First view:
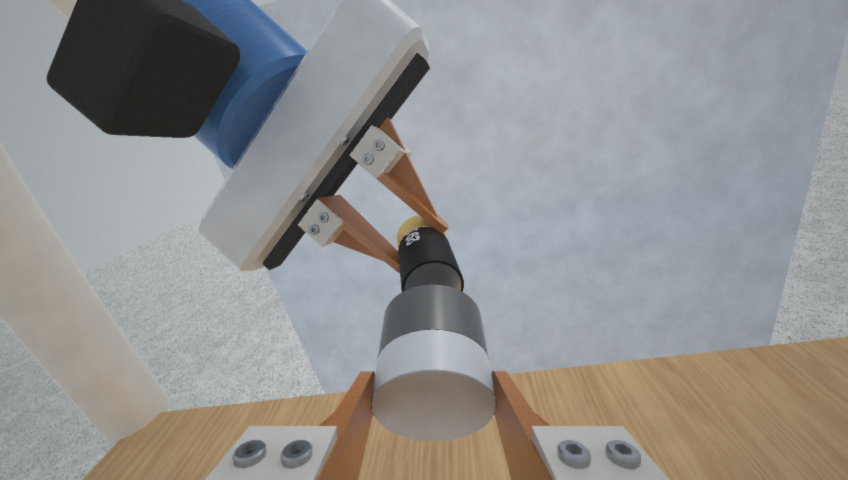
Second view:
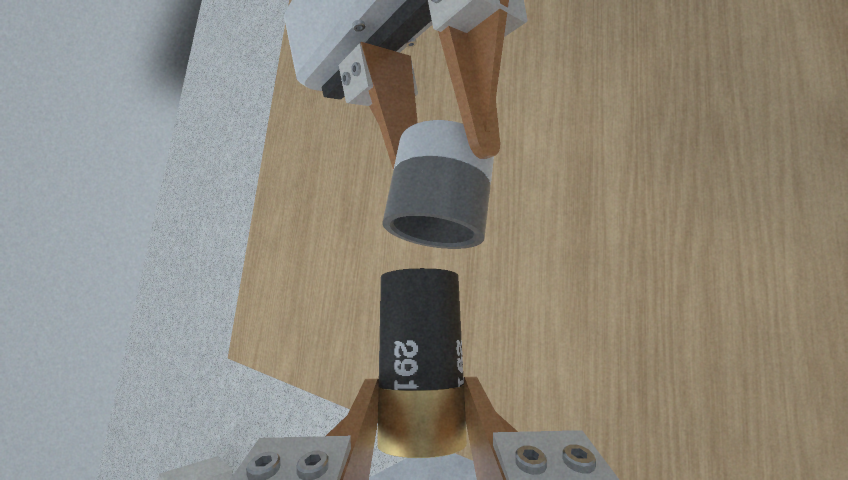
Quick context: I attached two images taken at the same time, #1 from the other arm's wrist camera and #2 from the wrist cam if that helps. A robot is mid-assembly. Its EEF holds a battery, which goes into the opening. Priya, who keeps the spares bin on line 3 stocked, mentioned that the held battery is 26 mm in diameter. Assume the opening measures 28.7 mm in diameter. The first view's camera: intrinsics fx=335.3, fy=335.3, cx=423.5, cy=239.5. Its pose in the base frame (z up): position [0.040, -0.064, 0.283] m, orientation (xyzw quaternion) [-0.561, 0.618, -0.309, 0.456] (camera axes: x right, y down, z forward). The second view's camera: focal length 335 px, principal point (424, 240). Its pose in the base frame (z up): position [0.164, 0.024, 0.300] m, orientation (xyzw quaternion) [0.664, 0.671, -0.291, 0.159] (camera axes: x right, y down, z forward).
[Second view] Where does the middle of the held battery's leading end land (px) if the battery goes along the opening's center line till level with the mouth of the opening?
(427, 231)
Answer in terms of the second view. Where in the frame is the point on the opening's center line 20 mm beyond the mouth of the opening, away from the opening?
(423, 288)
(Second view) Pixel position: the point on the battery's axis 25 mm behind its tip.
(420, 354)
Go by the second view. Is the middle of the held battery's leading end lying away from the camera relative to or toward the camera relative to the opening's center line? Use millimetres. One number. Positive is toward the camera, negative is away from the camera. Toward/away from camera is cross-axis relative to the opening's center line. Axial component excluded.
1
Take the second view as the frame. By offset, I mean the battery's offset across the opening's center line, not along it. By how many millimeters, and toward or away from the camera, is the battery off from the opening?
1 mm toward the camera.
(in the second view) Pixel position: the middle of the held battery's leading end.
(419, 275)
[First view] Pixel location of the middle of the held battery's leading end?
(433, 288)
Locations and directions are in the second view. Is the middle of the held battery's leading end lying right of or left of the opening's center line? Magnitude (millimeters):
2 mm left
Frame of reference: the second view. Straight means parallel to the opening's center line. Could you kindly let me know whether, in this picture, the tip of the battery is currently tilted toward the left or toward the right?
The tip is tilted toward the left.
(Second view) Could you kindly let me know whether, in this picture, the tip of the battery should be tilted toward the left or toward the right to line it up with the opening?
The tip should be tilted toward the right.
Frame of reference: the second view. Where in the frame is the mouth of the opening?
(432, 233)
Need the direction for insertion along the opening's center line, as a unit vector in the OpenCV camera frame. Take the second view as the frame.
[0.16, -0.94, 0.29]
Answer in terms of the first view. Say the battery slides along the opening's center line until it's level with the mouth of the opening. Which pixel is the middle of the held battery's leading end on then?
(433, 317)
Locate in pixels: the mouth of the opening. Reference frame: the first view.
(432, 321)
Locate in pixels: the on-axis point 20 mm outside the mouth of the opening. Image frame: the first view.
(431, 286)
